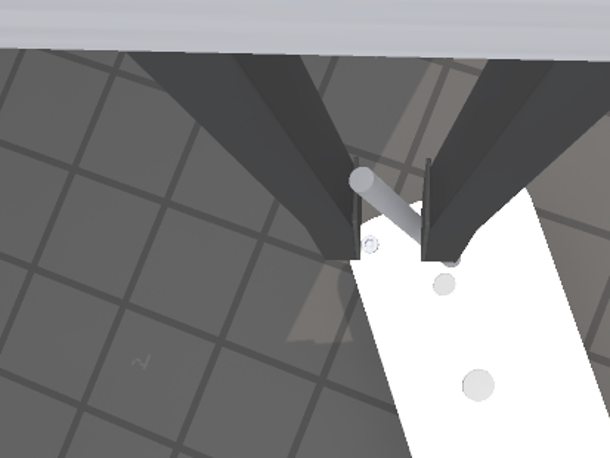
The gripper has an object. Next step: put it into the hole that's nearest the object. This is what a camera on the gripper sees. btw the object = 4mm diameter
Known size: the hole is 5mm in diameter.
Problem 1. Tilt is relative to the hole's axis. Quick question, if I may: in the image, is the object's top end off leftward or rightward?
It is off 9° leftward.
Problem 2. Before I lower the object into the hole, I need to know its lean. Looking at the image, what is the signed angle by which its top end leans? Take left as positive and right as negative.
9°
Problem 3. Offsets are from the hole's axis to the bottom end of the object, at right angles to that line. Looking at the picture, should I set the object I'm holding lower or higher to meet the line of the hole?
lower
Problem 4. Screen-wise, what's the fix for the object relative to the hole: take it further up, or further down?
Take it further down on the screen.
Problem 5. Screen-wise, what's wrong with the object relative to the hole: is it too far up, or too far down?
It's too far up on the screen.
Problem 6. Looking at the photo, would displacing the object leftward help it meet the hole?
Yes
